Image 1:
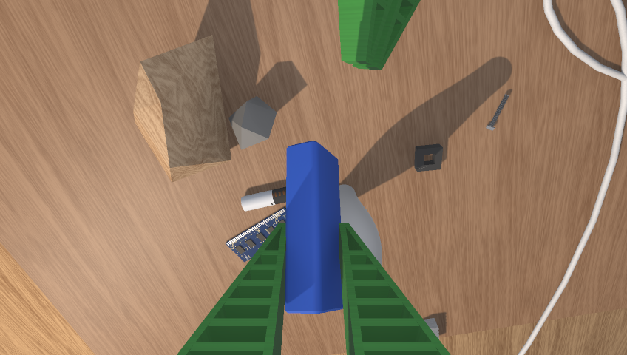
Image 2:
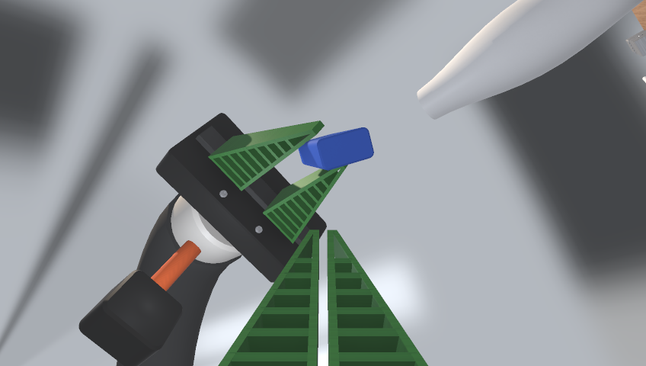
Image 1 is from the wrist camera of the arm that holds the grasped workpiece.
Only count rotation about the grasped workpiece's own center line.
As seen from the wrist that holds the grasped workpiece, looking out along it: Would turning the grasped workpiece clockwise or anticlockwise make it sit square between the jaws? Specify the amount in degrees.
26° clockwise
